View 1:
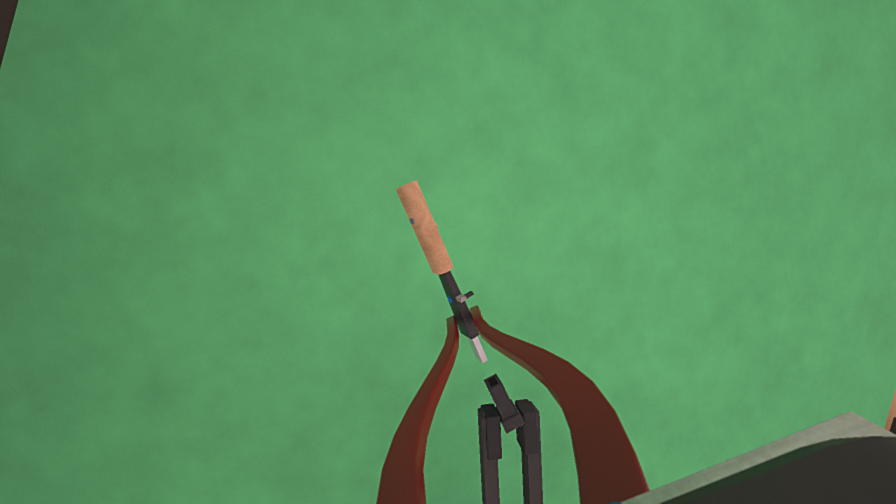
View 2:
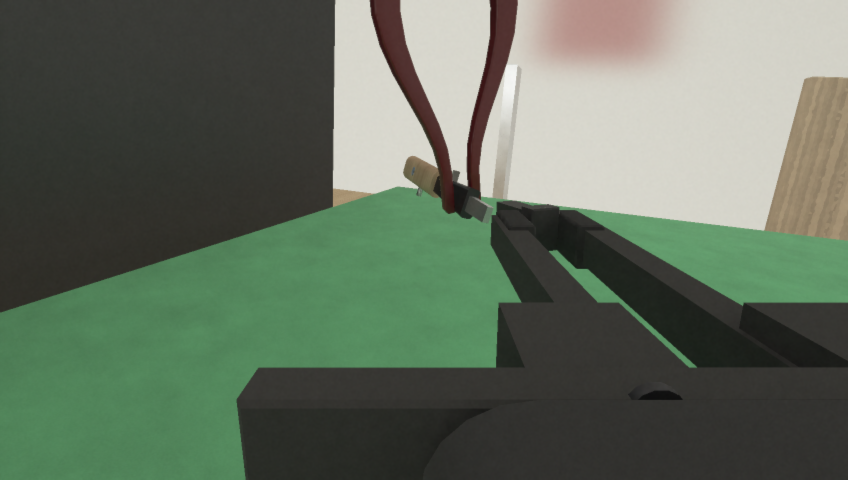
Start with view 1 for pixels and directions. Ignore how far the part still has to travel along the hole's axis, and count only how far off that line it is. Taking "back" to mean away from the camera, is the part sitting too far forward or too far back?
too far back
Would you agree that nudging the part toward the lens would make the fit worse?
No
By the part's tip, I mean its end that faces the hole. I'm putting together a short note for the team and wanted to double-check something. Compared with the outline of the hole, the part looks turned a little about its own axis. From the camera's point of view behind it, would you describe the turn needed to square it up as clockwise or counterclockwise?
Clockwise
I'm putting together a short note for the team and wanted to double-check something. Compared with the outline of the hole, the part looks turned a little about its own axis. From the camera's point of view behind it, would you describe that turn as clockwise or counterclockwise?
Counterclockwise
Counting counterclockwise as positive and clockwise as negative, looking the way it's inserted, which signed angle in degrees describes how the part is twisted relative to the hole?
16°
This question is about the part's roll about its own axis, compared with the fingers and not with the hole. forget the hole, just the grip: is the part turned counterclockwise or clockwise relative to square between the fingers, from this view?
counterclockwise
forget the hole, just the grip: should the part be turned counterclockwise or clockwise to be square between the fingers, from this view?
clockwise
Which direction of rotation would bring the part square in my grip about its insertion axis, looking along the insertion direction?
Clockwise
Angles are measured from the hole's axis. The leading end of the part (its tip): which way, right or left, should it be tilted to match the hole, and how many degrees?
Right, 2°
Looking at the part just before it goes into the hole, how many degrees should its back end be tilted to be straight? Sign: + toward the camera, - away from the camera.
-6°
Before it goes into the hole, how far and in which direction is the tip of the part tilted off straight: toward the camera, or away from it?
6° away from the camera
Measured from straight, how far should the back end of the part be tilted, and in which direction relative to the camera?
6°, away from the camera
